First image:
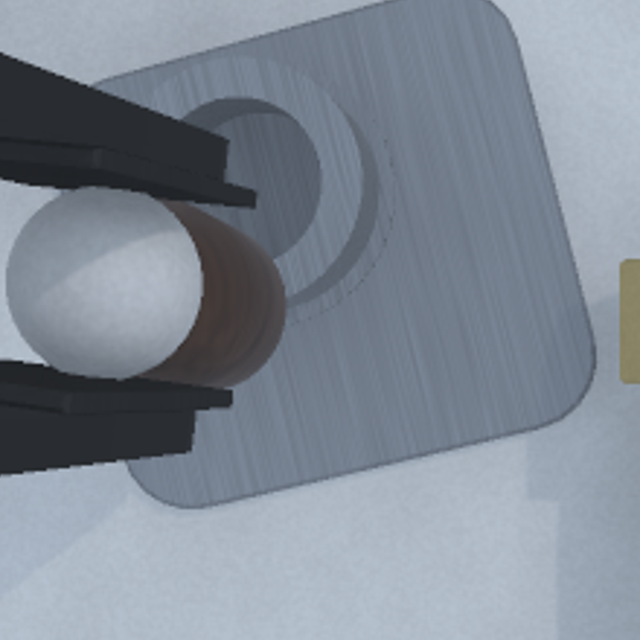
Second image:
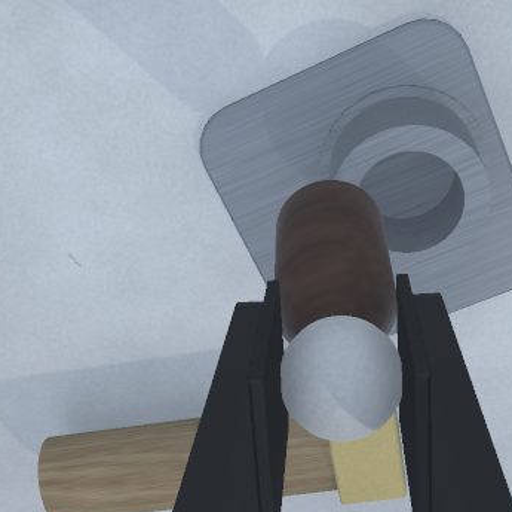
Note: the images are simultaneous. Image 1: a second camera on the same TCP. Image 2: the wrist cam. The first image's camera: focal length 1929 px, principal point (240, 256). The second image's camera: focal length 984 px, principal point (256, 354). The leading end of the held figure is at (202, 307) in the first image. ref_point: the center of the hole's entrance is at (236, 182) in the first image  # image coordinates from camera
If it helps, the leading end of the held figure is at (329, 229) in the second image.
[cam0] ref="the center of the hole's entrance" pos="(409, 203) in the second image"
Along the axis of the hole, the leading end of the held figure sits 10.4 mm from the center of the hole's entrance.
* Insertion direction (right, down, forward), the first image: [0.18, 0.04, 0.98]

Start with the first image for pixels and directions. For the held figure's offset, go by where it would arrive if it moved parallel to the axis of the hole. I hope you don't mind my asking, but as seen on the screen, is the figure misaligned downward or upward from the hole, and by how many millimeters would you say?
Downward, 15 mm

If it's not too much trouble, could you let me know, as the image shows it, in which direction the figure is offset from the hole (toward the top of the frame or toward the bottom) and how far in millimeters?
Toward the bottom of the frame, 15 mm
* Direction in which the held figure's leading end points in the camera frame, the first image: [0.16, 0.07, 0.98]
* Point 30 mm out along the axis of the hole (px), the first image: (183, 159)
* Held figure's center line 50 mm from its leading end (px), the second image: (341, 380)
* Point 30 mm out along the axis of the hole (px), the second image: (422, 273)
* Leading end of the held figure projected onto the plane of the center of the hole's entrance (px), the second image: (329, 207)
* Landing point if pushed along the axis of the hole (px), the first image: (220, 308)

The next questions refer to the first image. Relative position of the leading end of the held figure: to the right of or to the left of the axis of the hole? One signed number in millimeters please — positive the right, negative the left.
-2

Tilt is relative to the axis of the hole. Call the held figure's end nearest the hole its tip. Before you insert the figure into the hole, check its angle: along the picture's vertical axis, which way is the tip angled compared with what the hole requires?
Down

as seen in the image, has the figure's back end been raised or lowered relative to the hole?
it's been raised.

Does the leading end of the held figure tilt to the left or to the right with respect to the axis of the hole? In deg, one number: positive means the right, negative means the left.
-1

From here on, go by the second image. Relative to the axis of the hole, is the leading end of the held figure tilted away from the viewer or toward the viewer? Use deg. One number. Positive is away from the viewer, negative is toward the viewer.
-1

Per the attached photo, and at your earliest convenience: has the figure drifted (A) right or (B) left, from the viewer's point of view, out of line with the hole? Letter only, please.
B

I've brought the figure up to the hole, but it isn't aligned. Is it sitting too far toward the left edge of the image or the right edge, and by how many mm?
The left edge, 15 mm
